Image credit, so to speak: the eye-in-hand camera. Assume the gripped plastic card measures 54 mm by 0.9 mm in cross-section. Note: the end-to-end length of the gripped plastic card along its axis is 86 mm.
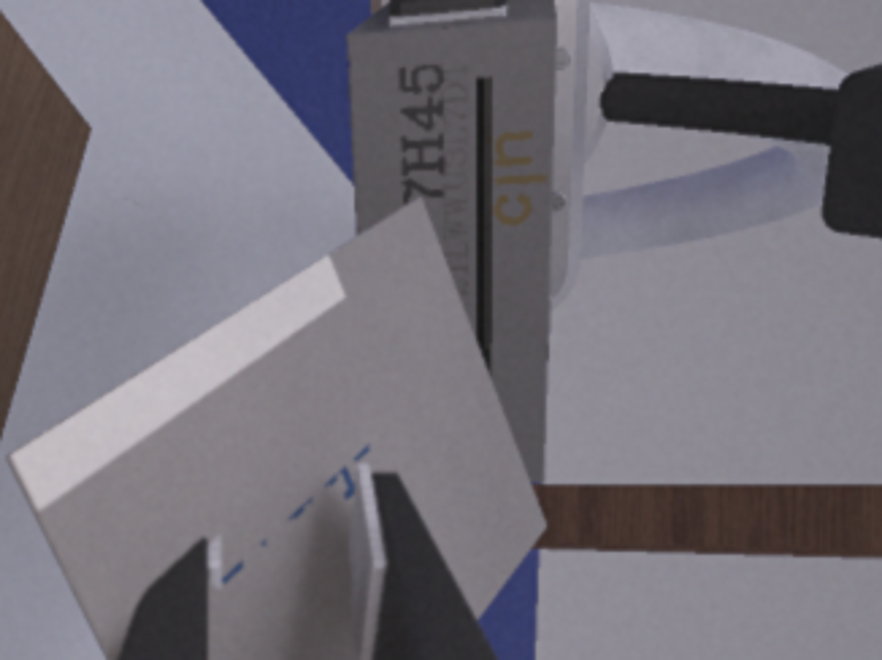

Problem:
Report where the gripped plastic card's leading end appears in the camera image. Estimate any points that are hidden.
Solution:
(484, 367)
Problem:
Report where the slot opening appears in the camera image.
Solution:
(484, 260)
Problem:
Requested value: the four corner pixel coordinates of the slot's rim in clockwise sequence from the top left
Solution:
(475, 77), (492, 76), (491, 421), (476, 421)
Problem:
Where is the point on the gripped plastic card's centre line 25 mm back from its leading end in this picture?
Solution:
(410, 438)
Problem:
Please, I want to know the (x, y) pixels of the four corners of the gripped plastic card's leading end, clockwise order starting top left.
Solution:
(419, 207), (425, 205), (544, 517), (539, 518)
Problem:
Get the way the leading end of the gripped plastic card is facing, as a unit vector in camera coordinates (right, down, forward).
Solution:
[0.57, -0.44, 0.70]
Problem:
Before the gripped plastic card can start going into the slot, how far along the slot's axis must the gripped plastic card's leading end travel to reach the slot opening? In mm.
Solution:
17.1 mm
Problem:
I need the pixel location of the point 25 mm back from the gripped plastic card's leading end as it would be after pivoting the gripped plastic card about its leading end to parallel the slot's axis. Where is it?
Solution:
(477, 438)
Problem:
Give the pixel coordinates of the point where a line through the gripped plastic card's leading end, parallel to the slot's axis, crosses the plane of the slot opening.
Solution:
(488, 329)
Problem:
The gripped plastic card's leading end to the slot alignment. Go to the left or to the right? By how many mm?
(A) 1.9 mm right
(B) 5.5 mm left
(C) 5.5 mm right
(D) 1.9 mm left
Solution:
D
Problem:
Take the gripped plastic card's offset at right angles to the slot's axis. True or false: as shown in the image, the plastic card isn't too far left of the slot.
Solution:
True
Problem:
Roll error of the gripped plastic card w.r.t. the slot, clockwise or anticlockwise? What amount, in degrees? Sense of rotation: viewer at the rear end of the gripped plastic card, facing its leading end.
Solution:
21° anticlockwise
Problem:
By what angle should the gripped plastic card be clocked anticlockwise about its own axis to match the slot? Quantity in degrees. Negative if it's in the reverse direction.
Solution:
-21
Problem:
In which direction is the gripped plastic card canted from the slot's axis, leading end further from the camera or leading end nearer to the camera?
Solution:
nearer
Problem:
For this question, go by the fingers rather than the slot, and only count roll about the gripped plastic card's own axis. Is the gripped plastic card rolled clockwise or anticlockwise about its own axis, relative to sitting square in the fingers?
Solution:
anticlockwise
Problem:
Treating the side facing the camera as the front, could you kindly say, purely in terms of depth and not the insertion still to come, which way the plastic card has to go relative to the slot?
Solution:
Toward the front
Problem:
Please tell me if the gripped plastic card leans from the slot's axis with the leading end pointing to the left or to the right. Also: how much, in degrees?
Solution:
20° right
